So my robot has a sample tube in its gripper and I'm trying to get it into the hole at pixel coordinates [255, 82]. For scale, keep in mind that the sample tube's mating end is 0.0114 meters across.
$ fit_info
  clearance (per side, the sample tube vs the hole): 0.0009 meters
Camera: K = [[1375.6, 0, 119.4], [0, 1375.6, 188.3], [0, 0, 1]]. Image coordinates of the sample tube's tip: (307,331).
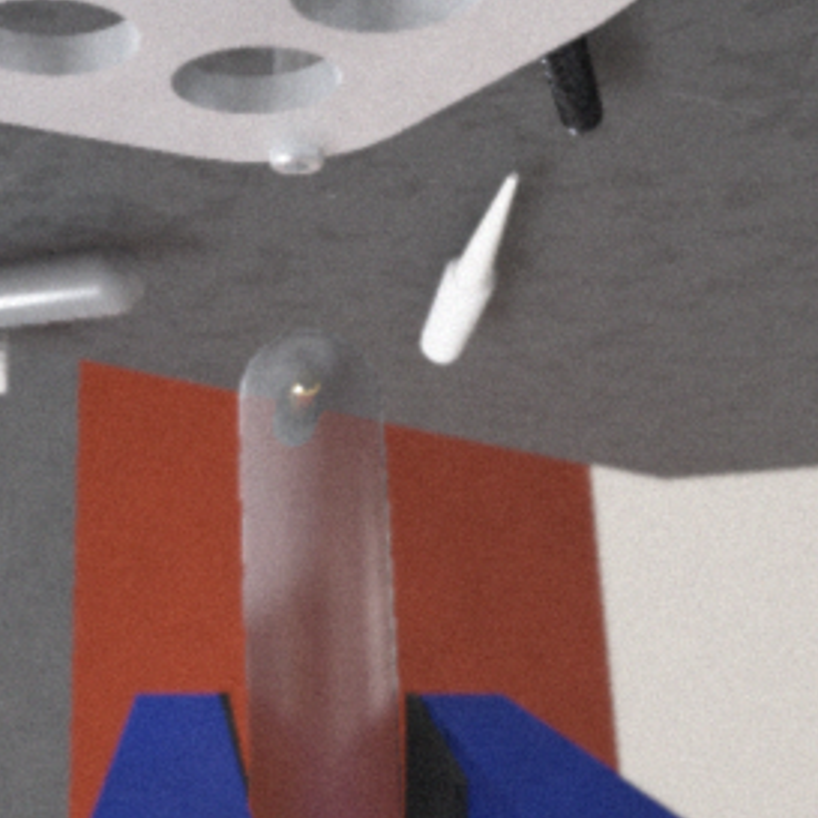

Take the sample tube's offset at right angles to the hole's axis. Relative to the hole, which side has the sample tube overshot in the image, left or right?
Right
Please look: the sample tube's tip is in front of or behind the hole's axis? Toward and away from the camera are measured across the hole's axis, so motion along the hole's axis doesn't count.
Behind
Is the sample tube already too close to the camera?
No
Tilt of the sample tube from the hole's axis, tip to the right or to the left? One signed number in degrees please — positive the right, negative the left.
-0.3
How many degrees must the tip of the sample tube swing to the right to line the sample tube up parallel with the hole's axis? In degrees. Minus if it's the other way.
+0.3
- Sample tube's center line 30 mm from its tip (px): (322,722)
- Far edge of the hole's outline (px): (257,114)
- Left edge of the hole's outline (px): (170,85)
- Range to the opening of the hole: 10.8 cm
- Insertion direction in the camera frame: [0.01, -0.95, 0.32]
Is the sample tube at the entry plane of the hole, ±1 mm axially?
No
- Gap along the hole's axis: 17.0 mm
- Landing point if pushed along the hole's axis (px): (301,138)
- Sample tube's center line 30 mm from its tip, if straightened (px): (320,723)
